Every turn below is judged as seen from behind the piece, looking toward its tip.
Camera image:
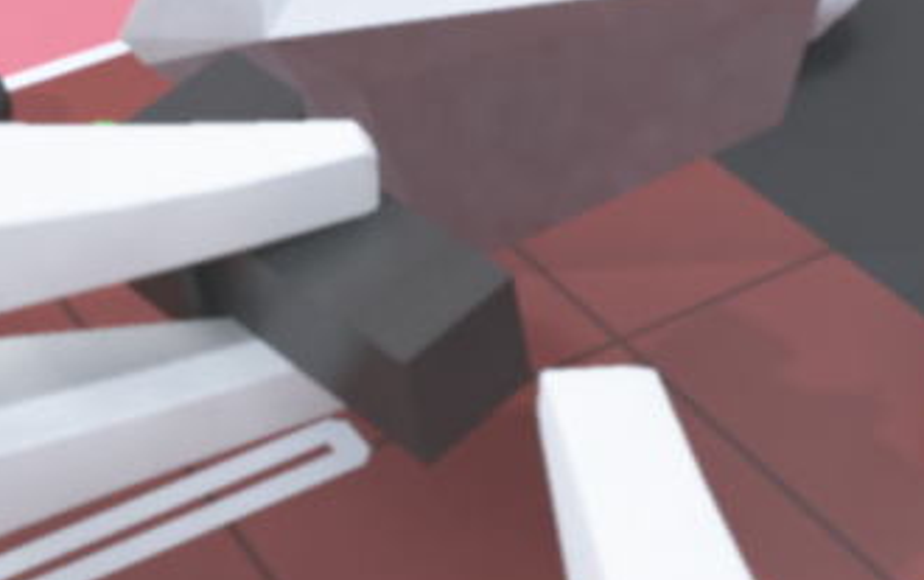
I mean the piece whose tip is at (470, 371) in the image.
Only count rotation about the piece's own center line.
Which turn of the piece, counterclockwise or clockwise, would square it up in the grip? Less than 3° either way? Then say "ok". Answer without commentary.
counterclockwise
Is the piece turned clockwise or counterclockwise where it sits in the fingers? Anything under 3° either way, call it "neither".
clockwise
